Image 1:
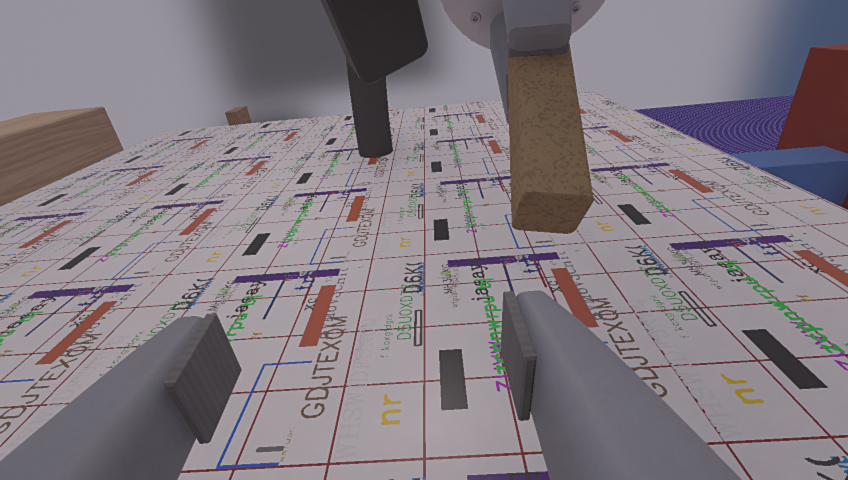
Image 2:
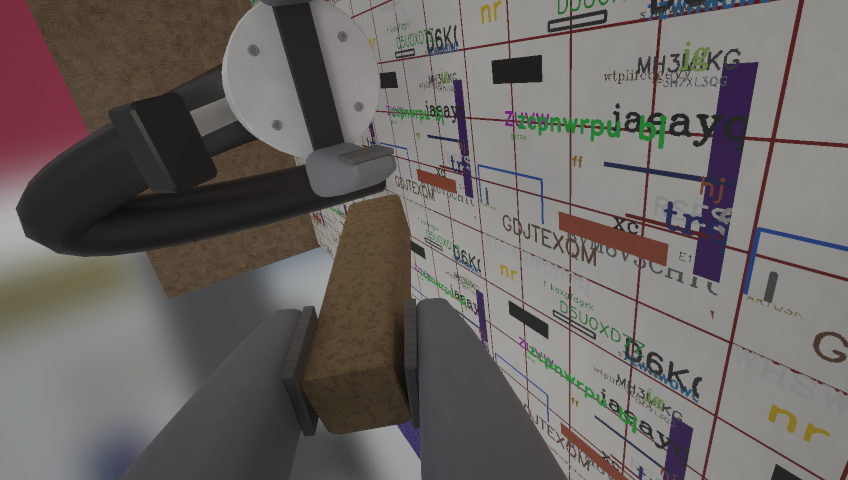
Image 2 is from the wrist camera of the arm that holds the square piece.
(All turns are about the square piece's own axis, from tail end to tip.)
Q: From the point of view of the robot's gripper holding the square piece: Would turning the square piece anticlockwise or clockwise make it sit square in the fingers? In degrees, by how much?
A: 9 degrees clockwise

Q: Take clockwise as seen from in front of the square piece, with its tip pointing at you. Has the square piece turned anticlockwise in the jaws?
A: no

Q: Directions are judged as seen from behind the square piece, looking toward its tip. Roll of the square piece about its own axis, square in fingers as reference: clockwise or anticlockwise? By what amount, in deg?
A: 9 degrees anticlockwise

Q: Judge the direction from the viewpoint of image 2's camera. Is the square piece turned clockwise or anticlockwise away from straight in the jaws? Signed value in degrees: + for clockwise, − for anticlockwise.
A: -9
